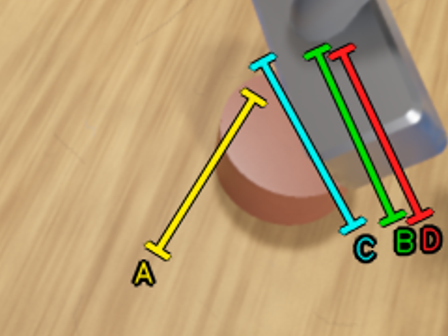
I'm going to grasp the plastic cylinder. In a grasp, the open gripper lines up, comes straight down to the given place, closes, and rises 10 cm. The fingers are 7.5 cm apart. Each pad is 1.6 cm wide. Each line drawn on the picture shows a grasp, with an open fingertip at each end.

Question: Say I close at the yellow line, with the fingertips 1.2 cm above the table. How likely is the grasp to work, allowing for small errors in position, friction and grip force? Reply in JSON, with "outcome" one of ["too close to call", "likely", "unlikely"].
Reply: {"outcome": "unlikely"}
